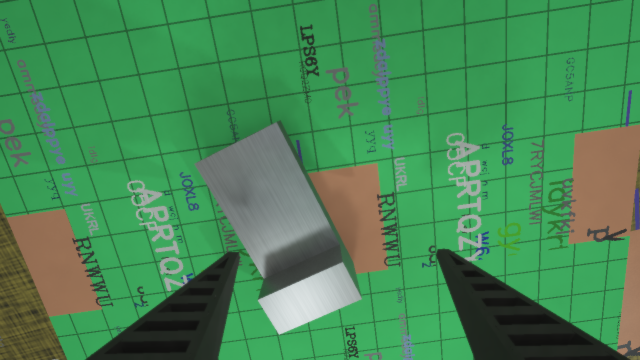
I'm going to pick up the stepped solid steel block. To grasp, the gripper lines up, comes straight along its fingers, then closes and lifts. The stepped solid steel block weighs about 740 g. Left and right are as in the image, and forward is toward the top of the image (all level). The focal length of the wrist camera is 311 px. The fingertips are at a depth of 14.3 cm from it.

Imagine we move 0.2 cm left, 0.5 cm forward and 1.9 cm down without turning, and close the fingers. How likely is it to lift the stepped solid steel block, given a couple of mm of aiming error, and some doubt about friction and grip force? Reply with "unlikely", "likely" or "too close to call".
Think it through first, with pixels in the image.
Open fingertips: [243, 228] and [420, 226]
Their height above the table: 2.1 cm
Way in: clear.
Between the pads: nothing. They close 0.4 cm short of it.
Answer: unlikely

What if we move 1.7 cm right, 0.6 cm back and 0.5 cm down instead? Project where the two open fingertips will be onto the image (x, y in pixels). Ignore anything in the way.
[277, 260] and [465, 257]

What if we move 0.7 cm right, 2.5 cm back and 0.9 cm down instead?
[261, 291] and [439, 288]

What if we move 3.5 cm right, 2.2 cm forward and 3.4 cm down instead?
[315, 188] and [480, 186]

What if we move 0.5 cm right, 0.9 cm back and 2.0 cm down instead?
[258, 252] and [429, 250]

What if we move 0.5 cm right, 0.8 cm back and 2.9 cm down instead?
[261, 242] and [424, 240]

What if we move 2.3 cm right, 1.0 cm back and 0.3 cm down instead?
[290, 270] and [480, 267]

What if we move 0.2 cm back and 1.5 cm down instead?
[246, 244] and [425, 242]

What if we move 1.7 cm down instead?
[246, 238] and [423, 236]
